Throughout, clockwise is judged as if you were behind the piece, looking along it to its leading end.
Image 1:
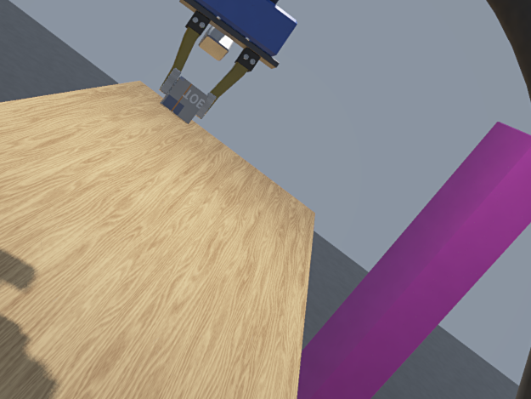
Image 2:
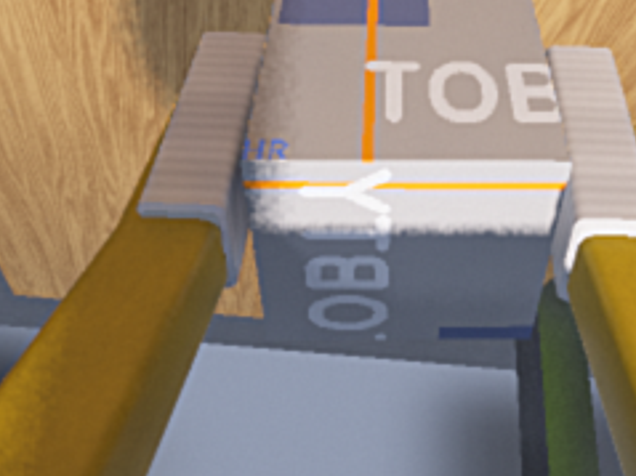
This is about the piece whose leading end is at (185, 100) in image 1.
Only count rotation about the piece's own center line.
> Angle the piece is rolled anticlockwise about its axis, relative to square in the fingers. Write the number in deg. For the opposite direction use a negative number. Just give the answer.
3
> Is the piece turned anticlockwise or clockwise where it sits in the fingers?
anticlockwise
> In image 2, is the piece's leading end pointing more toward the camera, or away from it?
away
